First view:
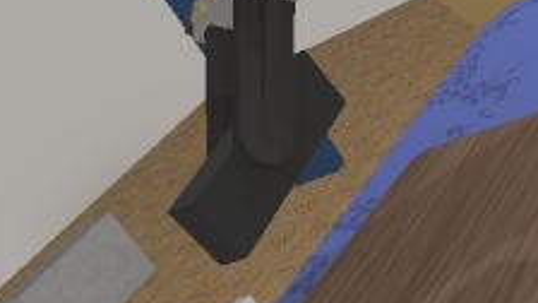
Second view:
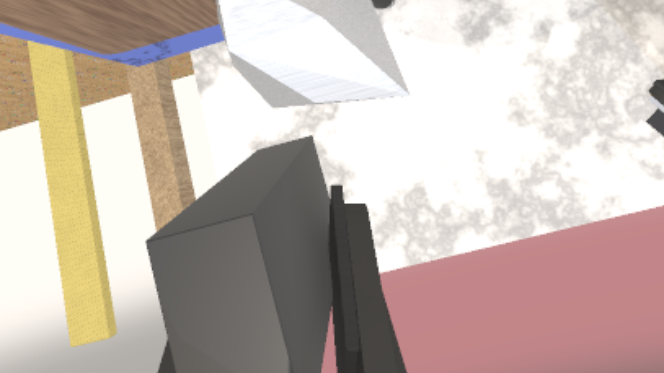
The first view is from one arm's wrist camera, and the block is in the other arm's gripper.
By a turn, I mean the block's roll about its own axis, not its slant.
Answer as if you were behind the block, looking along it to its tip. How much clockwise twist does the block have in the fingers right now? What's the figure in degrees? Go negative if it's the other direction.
-16

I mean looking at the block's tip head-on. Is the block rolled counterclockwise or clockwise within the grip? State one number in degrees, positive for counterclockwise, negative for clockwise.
-16

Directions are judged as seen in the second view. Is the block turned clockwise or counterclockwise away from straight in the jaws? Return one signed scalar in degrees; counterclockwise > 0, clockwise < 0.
16
